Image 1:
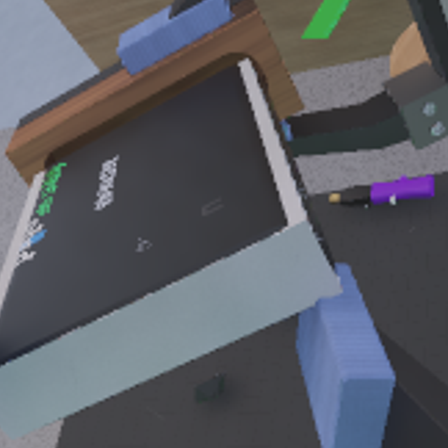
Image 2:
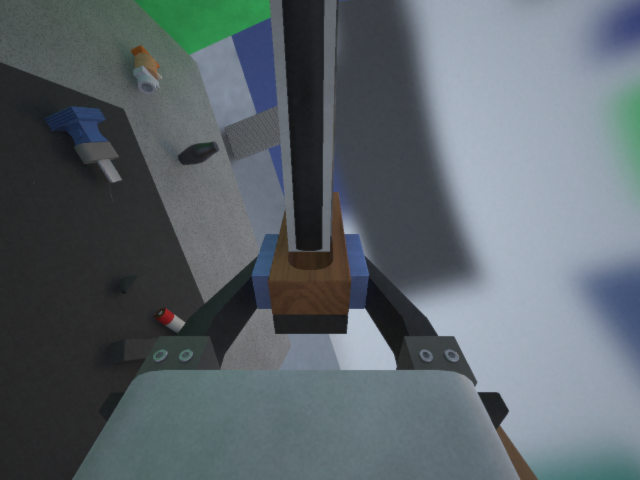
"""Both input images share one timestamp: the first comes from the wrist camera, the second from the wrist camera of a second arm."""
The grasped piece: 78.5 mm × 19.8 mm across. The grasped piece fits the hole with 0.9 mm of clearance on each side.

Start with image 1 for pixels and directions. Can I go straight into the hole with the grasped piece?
Yes. It's lined up and straight, so guide it straight in.
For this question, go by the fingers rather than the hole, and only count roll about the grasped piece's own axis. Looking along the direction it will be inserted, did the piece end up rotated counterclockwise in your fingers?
Yes
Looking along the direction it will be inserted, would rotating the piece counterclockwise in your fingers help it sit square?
No
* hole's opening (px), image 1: [152, 131]
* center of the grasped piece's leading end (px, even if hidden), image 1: [153, 141]
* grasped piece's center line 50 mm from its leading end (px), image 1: [151, 212]
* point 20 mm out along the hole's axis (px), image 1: [152, 154]
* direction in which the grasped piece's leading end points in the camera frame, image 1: [-0.01, -0.54, 0.84]
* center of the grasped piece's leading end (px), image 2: [311, 210]
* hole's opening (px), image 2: [312, 224]
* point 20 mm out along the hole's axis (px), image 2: [311, 191]
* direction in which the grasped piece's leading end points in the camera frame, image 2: [0.00, 0.84, 0.55]
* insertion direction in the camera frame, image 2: [0.00, 0.84, 0.55]
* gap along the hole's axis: 9 mm
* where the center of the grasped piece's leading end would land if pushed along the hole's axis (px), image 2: [311, 224]
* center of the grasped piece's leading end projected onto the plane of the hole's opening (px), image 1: [153, 132]
